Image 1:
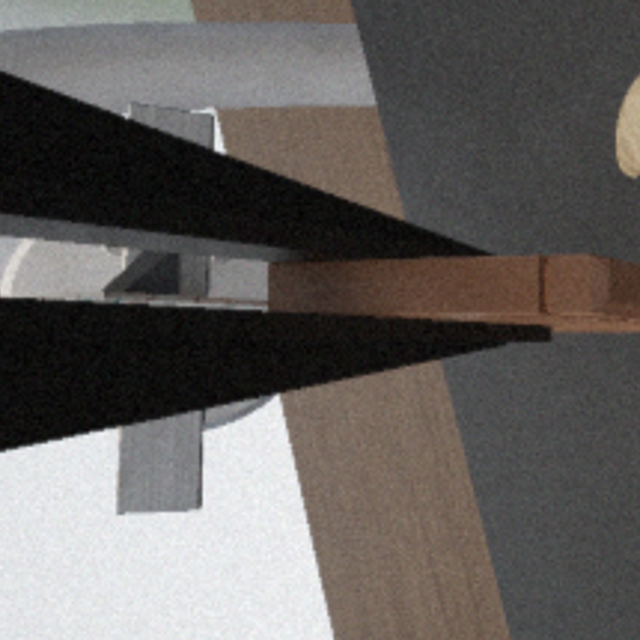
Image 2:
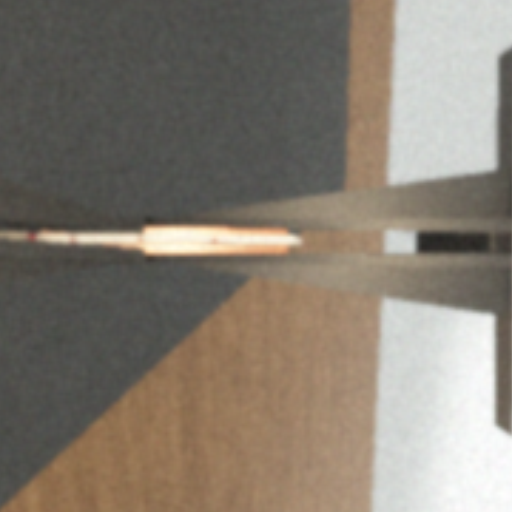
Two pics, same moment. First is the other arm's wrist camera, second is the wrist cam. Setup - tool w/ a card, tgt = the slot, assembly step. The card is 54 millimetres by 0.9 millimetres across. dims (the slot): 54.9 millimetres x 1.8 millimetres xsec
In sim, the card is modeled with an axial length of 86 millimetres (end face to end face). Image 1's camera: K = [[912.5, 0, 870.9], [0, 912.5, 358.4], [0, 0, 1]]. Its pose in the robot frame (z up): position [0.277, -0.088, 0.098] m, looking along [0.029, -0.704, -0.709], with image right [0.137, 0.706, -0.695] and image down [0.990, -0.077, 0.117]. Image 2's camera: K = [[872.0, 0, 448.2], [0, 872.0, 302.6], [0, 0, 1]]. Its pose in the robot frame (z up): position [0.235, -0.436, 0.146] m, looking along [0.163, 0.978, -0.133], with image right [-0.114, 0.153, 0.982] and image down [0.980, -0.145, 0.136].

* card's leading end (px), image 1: (316, 305)
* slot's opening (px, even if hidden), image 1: (436, 304)
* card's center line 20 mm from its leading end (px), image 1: (241, 308)
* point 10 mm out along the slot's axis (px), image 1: (378, 305)
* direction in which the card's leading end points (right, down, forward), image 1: [0.89, 0.00, -0.46]
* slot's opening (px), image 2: (171, 240)
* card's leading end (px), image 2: (182, 240)
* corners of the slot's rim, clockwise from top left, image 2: (54, 235), (276, 237), (276, 244), (55, 242)
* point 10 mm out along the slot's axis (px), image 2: (176, 240)
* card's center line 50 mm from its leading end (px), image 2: (140, 239)
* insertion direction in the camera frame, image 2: [-0.41, -0.07, 0.91]
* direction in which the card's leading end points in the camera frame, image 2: [-0.15, -0.07, 0.99]
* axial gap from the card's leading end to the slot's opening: 21.1 mm
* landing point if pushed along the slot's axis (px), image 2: (171, 240)
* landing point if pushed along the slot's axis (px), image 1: (436, 304)
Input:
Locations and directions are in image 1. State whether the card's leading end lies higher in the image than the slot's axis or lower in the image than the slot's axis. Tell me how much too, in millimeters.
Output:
0.0 mm
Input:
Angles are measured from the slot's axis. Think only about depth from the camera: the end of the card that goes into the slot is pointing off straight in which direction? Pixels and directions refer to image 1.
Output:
Toward the camera
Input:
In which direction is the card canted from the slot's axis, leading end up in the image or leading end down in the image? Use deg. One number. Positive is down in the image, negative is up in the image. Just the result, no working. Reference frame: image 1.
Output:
-1
